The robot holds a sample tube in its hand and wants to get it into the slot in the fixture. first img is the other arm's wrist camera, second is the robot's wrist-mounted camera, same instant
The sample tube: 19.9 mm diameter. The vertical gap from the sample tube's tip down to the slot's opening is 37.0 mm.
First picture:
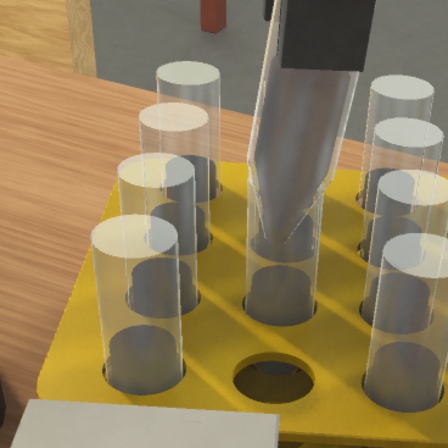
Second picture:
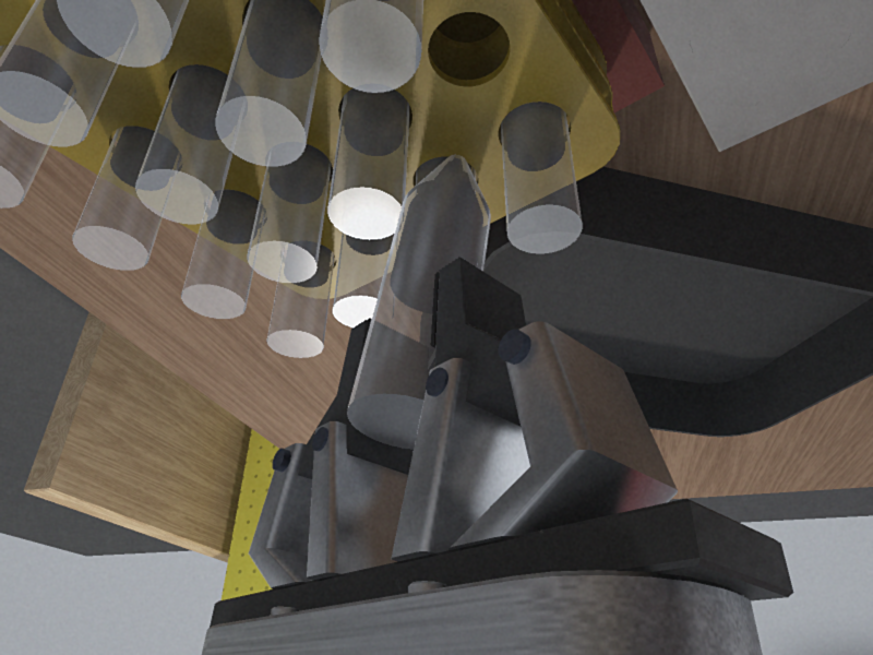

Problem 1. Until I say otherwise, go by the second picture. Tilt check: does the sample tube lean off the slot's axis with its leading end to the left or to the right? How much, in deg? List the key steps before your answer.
Leading end at (456, 163)
50 mm back along its center line: (422, 330)
If it were straight, that would be at (457, 344)
The difference has a component of 34.1 px to the left
At about 5.14 px/mm, that's 34.1 / 5.14 = 6.6 mm
Its tail end leans asin(6.6 / 50) = 8° that way, so its leading end points to the right
Final answer: 8 degrees right

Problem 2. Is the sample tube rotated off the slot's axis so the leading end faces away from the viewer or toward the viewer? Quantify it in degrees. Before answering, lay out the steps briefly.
If it were straight, the sample tube would be seen about 43° from end-on
It's seen about 39° from end-on
Its tail end leans 43 - 39 = 4° toward the viewer, so its leading end points away from the viewer
Final answer: 4 degrees away

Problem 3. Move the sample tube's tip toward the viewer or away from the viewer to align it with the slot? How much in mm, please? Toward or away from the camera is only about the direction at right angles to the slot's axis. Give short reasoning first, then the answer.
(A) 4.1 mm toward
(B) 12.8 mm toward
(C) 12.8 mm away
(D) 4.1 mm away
The second picture: leading end at (456, 163), slot at (468, 51)
The first picture: leading end at (275, 239), slot at (273, 377)
Let g be the gap along the axis, d the offset away from the second picture's camera, and s the offset to the right in the second picture
s ≈ -3.5 mm
In the second picture it looks 24.2 mm out along the axis: 0.56 g + 0.83 d + 0.01 s = 24.2
In the first picture it looks -1.2 mm across the axis (right is positive): -0.8 d - 0.6 s = -1.2
Solving: g = 37.2 mm, d = 4.1 mm
Final answer: A
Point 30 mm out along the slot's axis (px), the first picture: (278, 277)
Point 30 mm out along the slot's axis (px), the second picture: (470, 128)
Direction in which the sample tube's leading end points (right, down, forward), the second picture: [0.15, -0.80, 0.58]
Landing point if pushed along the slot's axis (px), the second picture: (455, 65)
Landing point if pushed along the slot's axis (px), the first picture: (269, 364)

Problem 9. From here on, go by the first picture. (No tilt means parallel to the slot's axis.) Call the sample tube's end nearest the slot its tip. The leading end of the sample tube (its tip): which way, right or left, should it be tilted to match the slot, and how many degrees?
Right, 9°
